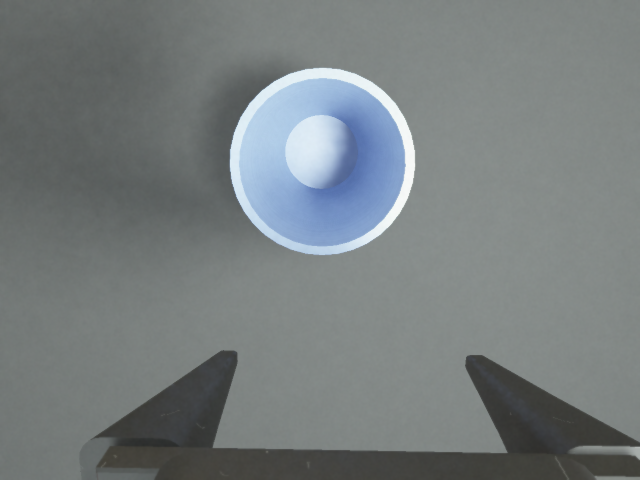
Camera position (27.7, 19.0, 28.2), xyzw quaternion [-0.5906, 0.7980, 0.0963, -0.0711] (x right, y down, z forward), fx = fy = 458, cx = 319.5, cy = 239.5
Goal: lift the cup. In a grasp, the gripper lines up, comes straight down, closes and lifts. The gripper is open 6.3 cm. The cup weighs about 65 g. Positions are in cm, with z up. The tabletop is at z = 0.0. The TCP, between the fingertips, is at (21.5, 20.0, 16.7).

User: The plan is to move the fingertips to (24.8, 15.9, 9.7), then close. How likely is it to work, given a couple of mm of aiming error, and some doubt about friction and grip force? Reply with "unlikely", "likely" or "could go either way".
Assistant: could go either way

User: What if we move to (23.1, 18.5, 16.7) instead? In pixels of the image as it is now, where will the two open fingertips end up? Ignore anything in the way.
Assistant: (268, 291) and (504, 295)

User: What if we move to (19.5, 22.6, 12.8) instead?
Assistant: (205, 373) and (375, 376)
